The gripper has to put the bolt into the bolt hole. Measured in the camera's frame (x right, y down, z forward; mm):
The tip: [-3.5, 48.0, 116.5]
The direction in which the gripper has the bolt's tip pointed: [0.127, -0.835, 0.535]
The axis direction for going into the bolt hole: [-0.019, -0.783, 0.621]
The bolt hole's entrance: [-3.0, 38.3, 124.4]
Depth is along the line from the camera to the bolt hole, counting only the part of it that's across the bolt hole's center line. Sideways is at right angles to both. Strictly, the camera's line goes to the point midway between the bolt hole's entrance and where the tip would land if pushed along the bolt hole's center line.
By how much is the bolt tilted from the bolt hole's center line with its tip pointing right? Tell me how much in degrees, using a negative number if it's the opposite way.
8

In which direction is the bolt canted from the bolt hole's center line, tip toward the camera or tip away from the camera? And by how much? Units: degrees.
Toward, 6°

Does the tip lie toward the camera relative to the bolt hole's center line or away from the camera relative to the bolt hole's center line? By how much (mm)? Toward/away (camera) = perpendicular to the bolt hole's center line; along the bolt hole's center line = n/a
0 mm

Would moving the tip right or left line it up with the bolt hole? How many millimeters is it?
Right, 1 mm
